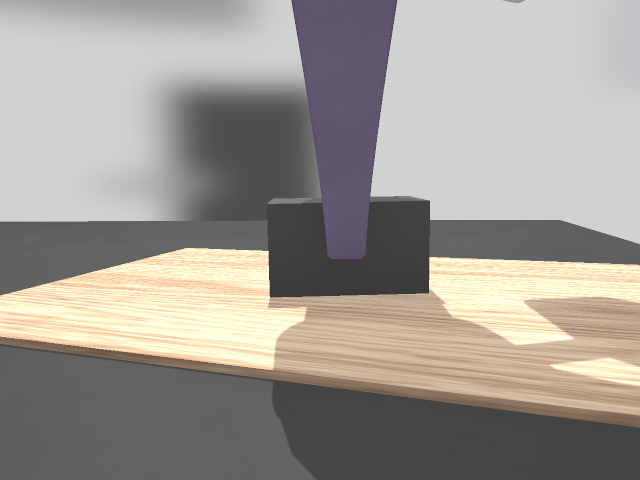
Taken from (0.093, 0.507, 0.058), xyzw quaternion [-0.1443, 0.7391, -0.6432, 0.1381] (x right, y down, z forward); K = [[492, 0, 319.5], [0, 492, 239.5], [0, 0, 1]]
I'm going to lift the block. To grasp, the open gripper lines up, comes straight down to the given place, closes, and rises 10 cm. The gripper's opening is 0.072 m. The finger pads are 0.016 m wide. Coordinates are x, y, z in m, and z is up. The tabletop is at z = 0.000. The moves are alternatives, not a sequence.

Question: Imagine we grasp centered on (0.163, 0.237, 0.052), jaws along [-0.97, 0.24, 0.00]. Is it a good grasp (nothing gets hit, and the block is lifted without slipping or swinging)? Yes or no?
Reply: No

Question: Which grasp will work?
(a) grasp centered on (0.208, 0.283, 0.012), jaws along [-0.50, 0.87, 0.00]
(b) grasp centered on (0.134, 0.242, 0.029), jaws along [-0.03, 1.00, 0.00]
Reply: (a)

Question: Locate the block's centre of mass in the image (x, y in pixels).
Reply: (345, 242)
